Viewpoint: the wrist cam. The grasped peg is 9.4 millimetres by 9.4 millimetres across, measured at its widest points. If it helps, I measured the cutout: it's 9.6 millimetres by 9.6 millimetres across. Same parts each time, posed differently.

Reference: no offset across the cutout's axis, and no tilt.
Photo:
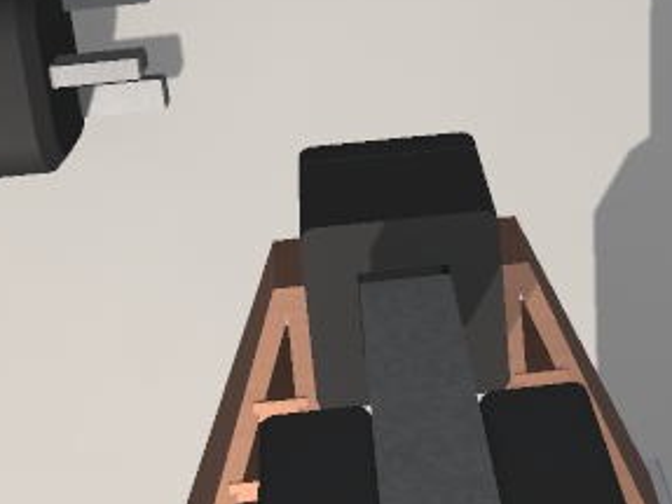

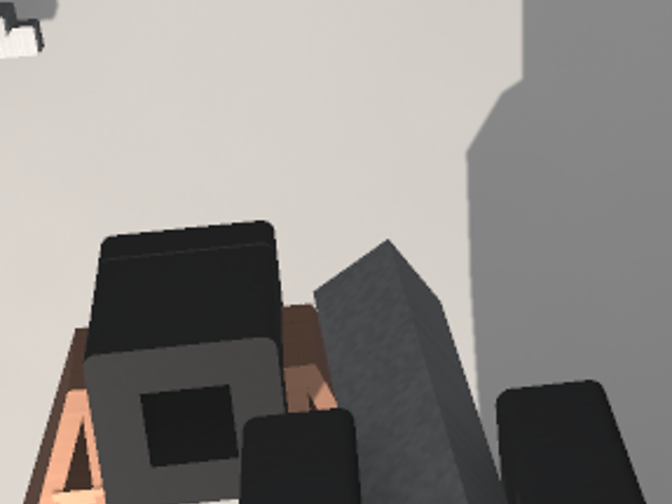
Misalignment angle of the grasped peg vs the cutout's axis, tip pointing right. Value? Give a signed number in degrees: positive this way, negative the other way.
-4
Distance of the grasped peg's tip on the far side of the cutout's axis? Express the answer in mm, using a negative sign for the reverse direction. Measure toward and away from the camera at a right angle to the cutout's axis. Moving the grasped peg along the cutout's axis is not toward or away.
-19.8

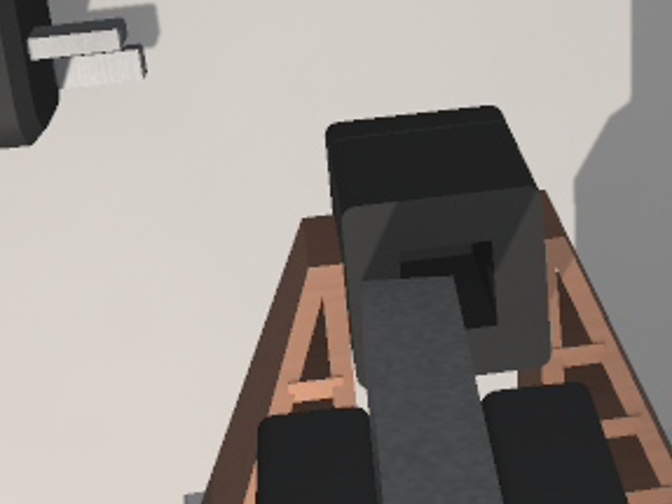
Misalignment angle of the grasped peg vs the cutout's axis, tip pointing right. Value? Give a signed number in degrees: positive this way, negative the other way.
2
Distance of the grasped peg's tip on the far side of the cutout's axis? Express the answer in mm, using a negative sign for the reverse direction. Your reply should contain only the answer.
2.0

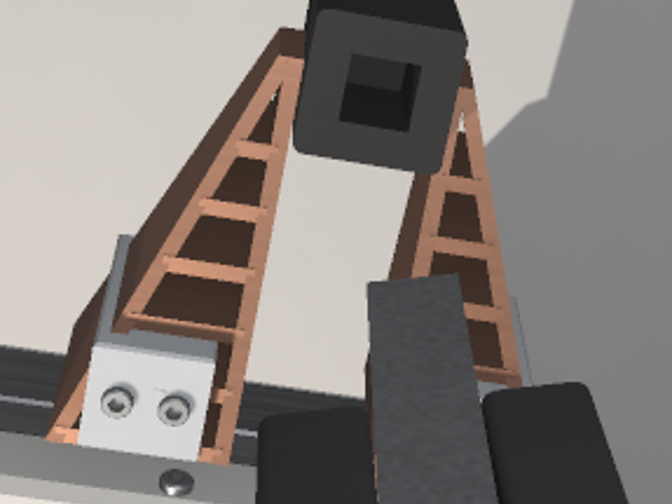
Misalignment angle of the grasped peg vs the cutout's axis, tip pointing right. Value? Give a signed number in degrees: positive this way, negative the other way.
1
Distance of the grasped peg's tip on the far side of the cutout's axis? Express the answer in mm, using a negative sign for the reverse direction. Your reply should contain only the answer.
4.9

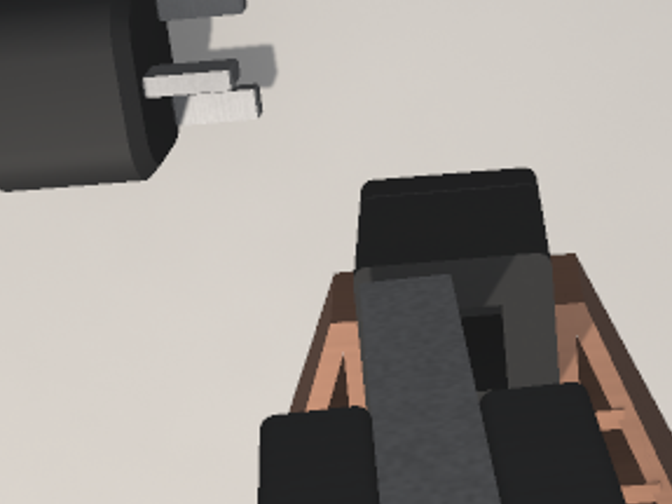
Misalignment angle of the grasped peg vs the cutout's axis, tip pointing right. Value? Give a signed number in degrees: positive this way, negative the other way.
-4
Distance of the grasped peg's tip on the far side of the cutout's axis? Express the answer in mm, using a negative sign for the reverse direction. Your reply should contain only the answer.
-4.3

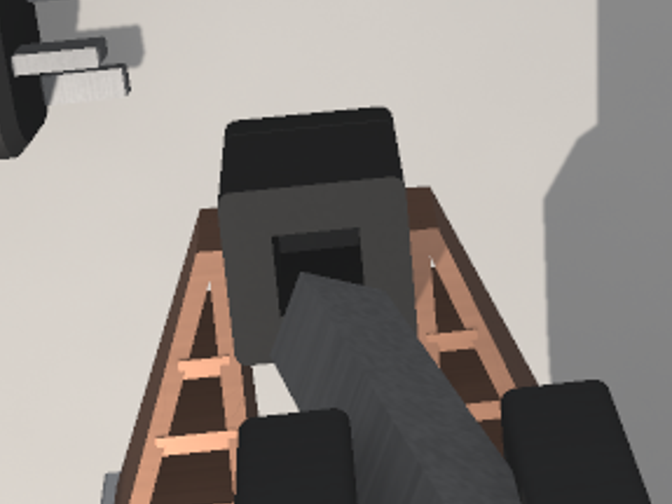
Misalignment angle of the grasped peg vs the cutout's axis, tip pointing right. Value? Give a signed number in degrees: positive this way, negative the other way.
-13
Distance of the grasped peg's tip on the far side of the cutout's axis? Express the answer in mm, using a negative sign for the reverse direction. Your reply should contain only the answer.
-1.2

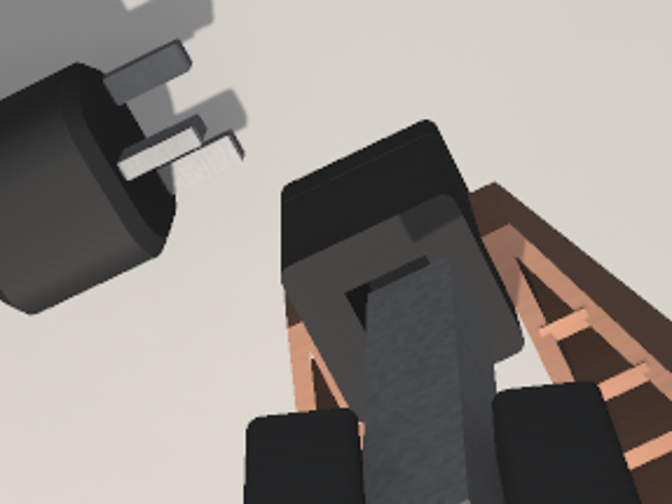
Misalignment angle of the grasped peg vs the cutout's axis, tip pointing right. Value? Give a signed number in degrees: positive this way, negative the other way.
3
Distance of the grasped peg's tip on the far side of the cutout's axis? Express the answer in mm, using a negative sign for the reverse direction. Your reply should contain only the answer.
-3.4

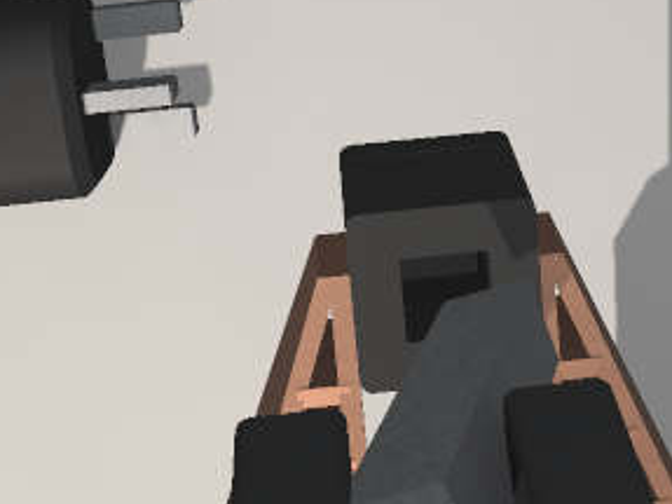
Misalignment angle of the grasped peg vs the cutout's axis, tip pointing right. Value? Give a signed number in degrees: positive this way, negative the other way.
15
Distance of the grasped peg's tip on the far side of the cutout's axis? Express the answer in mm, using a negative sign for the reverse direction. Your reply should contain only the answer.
1.2
